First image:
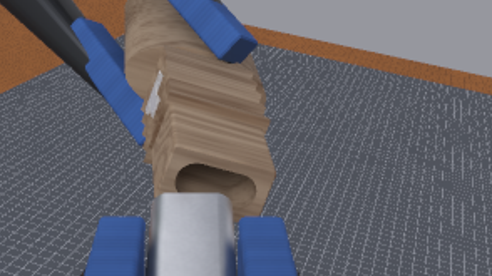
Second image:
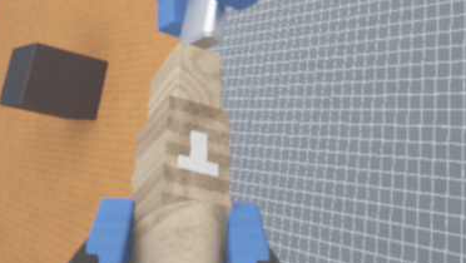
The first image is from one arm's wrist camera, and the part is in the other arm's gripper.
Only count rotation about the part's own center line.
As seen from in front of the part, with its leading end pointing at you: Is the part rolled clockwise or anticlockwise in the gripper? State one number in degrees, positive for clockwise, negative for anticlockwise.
-22
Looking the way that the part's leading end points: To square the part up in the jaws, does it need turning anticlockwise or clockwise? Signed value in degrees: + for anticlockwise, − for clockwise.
22
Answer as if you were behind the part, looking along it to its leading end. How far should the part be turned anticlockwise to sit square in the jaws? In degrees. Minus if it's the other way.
22
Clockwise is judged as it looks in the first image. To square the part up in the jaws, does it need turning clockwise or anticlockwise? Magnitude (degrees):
22 deg clockwise
